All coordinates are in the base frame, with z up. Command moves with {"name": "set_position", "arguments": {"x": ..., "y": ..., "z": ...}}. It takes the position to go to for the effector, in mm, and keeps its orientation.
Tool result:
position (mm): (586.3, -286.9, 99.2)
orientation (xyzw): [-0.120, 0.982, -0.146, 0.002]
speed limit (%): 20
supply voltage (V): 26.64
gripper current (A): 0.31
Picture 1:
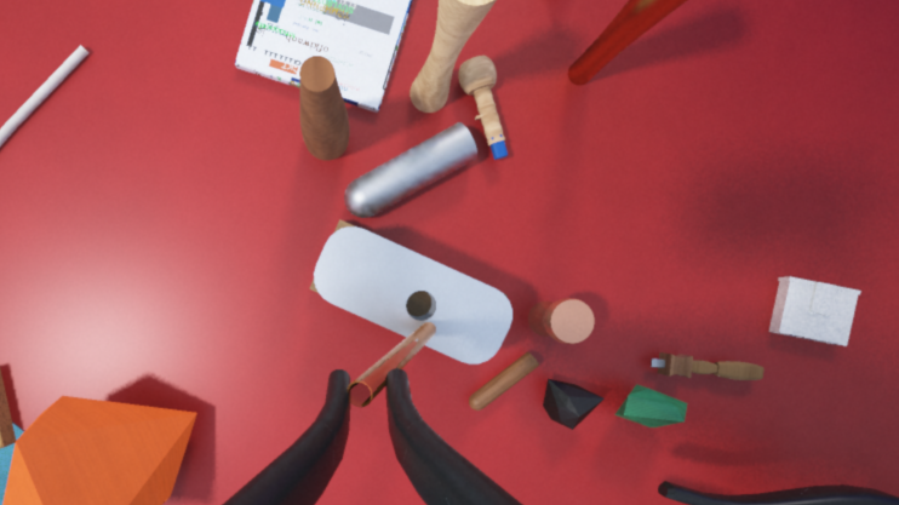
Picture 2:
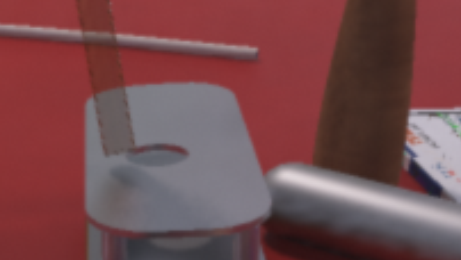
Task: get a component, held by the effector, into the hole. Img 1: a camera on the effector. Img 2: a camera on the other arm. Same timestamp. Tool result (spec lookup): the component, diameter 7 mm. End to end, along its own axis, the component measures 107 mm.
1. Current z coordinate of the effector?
99.2 mm
